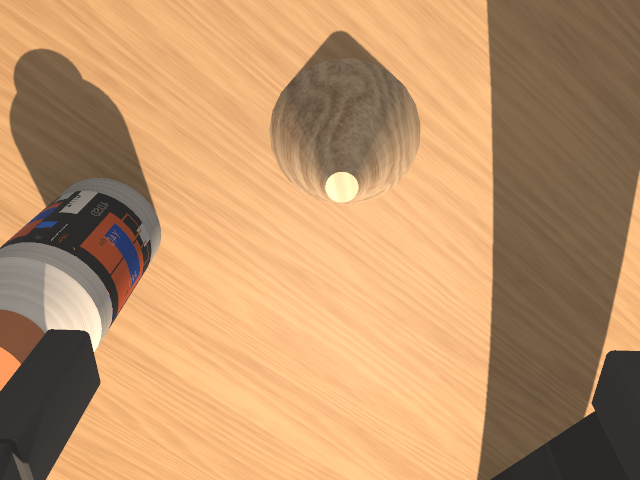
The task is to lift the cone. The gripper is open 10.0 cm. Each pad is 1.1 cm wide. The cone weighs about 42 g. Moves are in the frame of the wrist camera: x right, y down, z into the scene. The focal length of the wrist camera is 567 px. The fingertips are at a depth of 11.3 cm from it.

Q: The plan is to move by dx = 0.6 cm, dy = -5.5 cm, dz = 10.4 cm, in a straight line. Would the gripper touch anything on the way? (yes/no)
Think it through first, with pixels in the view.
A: Path of the gripper's tip: [342, 367] to [348, 161]
Height above the table: 14.4 cm to 2.6 cm
Nothing is in the way.
Answer: no

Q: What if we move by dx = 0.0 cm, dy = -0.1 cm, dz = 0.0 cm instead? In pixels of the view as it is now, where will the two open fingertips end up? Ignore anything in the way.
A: [96, 354] and [597, 374]
